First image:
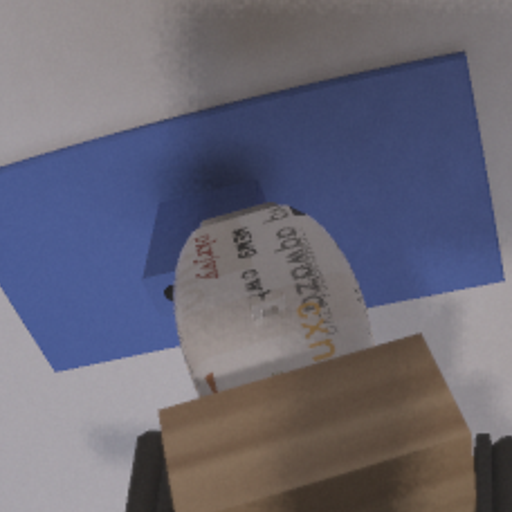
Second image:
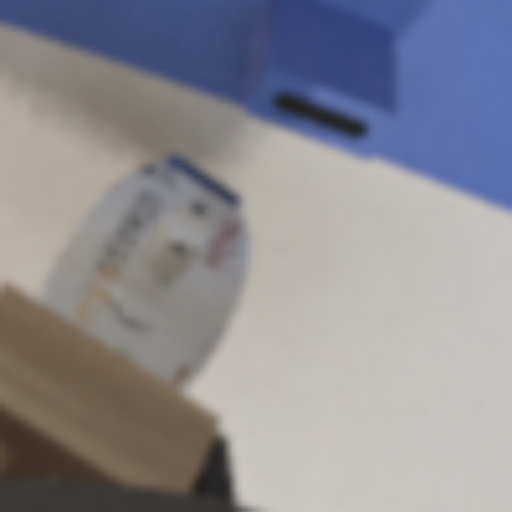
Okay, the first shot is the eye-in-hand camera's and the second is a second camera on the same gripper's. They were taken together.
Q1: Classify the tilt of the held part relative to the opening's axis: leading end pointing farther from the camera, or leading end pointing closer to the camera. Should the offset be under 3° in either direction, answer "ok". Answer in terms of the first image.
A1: farther
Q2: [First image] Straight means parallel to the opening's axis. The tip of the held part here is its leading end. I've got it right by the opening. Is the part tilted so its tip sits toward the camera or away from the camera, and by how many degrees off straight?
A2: Tip away from the camera, 5.4°
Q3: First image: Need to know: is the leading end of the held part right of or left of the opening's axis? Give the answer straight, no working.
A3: right
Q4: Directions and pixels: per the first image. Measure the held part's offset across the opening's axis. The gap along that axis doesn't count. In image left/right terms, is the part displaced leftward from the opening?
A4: No
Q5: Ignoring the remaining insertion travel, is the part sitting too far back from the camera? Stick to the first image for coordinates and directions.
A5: No.
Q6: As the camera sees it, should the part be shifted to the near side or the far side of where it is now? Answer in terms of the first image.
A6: the far side
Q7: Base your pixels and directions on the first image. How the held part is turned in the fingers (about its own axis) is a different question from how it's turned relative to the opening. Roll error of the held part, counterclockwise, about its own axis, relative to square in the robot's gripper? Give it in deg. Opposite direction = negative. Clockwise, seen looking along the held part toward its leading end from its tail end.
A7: 5.5
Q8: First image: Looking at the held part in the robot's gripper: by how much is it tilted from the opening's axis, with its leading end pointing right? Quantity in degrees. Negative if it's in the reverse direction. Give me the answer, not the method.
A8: -12.5
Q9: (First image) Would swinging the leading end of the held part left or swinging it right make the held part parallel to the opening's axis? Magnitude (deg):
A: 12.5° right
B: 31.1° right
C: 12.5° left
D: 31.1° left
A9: A
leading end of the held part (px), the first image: [238, 217]
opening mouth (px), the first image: [204, 287]
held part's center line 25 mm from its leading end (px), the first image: [267, 313]
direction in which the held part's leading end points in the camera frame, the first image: [-0.31, -0.65, 0.70]
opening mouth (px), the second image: [321, 115]
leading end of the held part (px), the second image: [205, 180]
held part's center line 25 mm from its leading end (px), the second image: [147, 279]
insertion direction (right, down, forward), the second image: [0.19, -0.77, 0.61]
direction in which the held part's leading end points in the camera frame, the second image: [0.40, -0.67, 0.62]
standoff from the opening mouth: 4.3 mm
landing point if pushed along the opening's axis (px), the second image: [208, 162]
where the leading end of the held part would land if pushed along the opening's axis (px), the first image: [240, 201]
